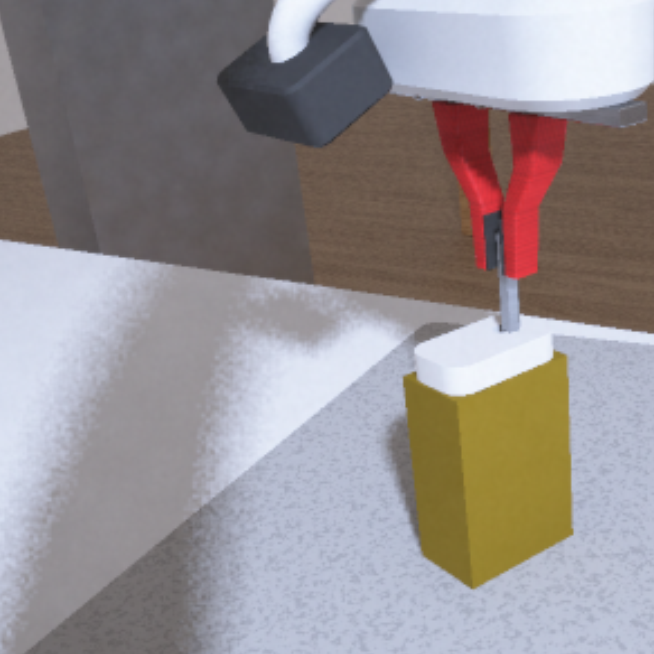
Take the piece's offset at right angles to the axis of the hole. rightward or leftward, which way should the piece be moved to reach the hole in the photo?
leftward
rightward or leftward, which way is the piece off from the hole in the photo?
rightward
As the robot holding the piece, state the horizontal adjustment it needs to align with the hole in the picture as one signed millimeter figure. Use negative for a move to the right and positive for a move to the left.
+3.9 mm
